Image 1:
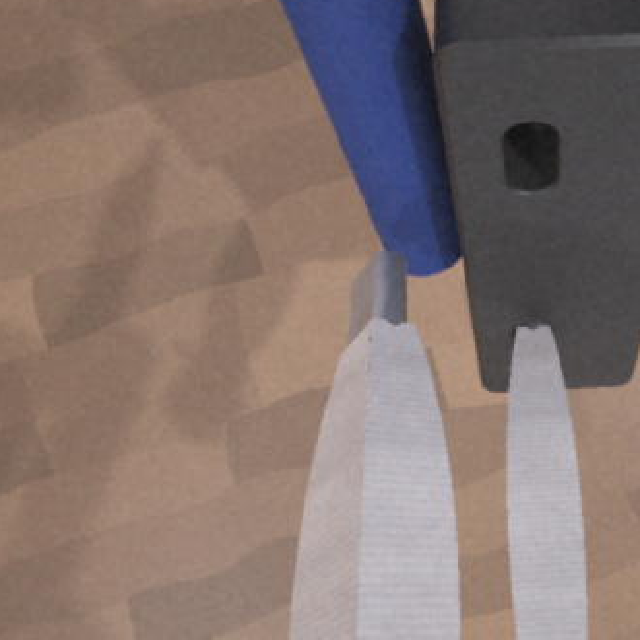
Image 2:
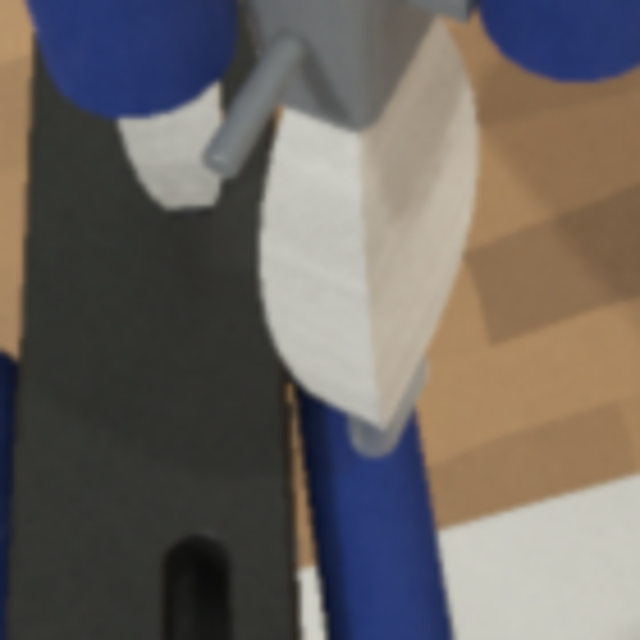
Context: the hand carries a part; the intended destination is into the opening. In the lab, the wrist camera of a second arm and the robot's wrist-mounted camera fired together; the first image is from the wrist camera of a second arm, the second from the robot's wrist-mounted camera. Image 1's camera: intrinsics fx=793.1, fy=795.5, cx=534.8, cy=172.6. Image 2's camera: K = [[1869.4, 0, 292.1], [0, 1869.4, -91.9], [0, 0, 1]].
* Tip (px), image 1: (378, 272)
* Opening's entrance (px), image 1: (531, 160)
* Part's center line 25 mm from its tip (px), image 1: (370, 565)
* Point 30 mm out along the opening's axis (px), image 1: (556, 549)
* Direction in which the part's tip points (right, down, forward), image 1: [-0.09, -0.80, 0.60]
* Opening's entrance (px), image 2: (196, 600)
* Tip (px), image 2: (389, 407)
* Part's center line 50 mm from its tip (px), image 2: (356, 21)
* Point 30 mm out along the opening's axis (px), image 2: (156, 432)
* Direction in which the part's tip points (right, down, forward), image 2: [0.08, 0.61, 0.79]
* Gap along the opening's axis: 3 mm
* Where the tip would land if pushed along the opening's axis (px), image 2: (389, 423)
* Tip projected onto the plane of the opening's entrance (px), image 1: (380, 244)

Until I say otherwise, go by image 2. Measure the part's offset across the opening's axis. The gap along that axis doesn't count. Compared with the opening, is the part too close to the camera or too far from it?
Too far

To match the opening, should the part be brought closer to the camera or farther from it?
Closer

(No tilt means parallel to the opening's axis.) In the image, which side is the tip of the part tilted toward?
Right

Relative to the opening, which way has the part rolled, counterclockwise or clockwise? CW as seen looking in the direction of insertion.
Clockwise

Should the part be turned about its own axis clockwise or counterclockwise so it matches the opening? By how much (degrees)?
Counterclockwise, 30°

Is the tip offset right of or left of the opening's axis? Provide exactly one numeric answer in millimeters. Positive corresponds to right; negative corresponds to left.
15

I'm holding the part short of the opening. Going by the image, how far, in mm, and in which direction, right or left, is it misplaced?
15 mm, right

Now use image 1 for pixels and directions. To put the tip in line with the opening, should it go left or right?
Right

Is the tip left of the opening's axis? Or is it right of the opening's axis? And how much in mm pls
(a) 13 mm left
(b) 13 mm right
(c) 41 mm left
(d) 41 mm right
a

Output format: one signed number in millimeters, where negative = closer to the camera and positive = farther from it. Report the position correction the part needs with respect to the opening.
-13

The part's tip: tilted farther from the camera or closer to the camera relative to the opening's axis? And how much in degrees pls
0°
